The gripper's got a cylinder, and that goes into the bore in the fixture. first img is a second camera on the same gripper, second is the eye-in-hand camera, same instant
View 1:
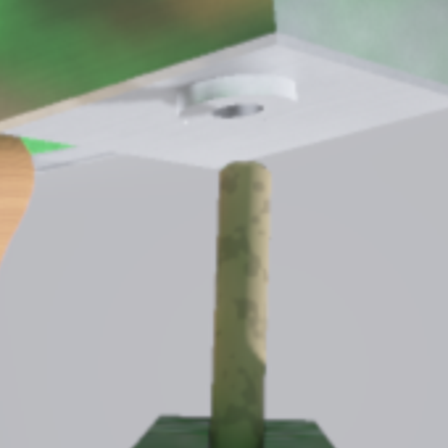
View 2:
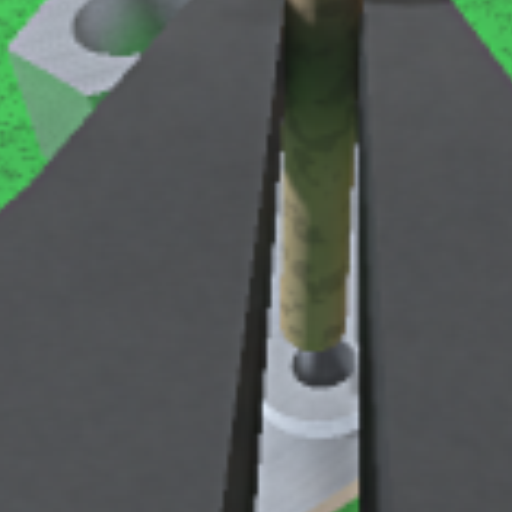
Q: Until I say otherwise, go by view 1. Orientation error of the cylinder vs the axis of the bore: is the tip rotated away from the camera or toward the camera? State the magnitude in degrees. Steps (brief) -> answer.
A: If it were straight, the cylinder would be seen about 78° from end-on
It's seen about 72° from end-on
Its back end leans 78 - 72 = 6° toward the camera, so its tip points away from the camera
Answer: 6° away
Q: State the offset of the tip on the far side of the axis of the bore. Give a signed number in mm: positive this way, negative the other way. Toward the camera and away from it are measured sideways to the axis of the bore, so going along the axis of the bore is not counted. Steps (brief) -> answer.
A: View 1: tip at [245, 166], bore at [237, 111]
View 2: tip at [313, 330], bore at [324, 362]
Let g be the gap along the axis, d the offset away from view 1's camera, and s the offset to the right in view 1
s ≈ 0.3 mm
In view 1 it looks 6.7 mm out along the axis: 0.97 g + 0.24 d = 6.7
In view 2 it looks 3.3 mm out along the axis: 0.67 g + 0.74 d + 0.09 s = 3.3
Solving: g = 7.5 mm, d = -2.4 mm
Answer: -2.4
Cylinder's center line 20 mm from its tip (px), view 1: [240, 325]
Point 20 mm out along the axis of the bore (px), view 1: [254, 269]
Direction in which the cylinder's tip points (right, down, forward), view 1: [0.03, -0.98, 0.18]
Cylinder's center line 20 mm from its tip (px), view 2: [317, 199]
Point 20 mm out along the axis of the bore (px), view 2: [300, 221]
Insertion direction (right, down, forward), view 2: [0.10, 0.81, 0.58]
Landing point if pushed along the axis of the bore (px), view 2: [322, 381]
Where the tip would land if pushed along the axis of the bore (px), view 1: [238, 106]
